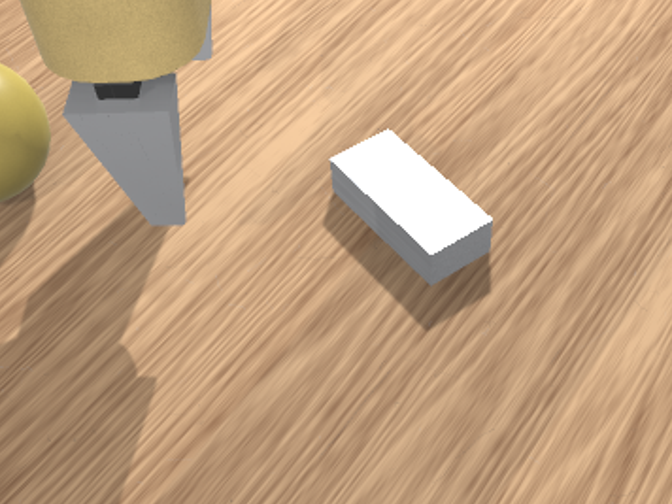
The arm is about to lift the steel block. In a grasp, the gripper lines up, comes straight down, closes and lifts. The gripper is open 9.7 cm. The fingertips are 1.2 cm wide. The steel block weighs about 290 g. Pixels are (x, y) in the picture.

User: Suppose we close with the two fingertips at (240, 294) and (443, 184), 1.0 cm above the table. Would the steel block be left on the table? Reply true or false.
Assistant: false
